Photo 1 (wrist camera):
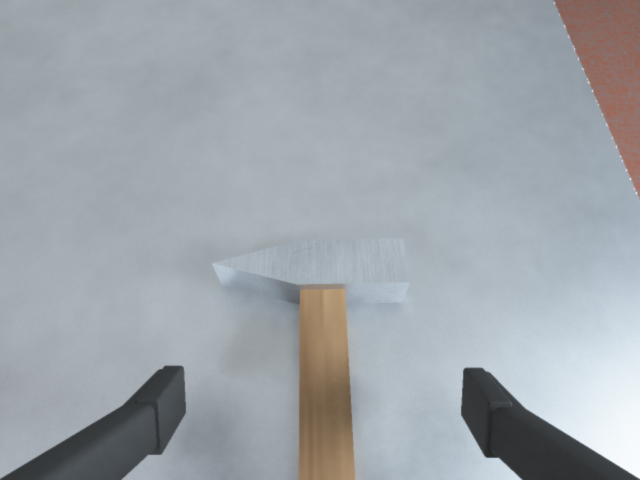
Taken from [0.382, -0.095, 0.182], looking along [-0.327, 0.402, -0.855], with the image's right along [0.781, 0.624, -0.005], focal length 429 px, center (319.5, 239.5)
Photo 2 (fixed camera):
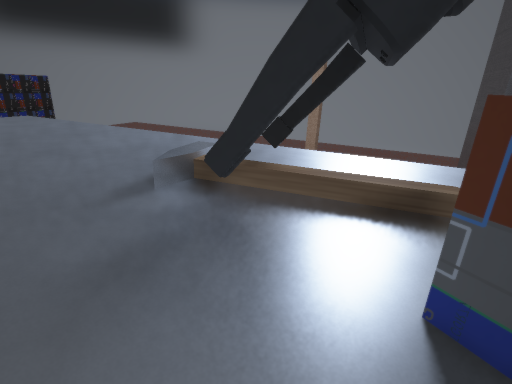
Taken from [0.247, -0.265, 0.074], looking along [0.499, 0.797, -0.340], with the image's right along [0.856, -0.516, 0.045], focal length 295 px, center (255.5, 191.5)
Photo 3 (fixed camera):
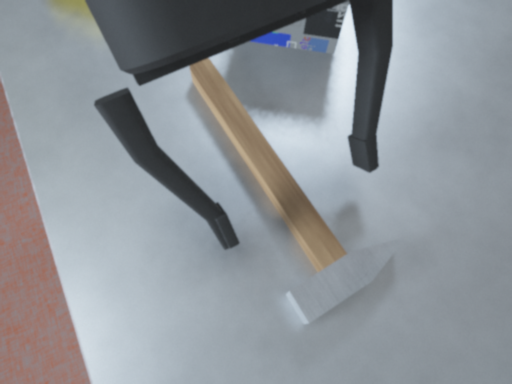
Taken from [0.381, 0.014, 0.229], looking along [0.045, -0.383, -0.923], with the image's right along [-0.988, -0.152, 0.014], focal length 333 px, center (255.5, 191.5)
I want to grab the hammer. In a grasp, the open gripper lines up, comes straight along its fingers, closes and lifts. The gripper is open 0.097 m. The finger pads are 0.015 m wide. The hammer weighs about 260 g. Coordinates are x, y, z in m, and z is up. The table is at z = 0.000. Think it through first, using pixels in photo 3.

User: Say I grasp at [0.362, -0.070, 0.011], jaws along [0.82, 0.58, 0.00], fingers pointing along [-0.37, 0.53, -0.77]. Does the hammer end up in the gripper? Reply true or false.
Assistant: Open fingertips: [233, 236] and [355, 179]
Their height above the table: 0.011 m
Way in: clear.
The fingers overlap it by 0.012 m from their tips.
Width at the pads: 0.019 m
Once gripped, the pads press on it head-on.
Weight: about 260 g
Center of mass: [327, 260]
The pads can hold that.
Answer: true
